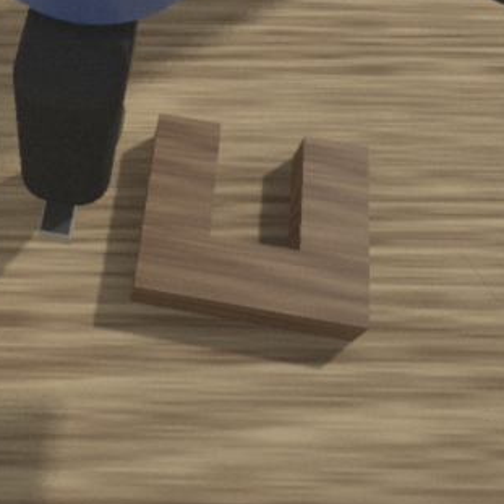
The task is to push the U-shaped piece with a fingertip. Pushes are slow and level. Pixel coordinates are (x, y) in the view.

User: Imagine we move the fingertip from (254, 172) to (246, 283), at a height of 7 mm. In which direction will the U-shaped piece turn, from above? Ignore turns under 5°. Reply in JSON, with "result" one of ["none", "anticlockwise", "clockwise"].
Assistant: {"result": "none"}
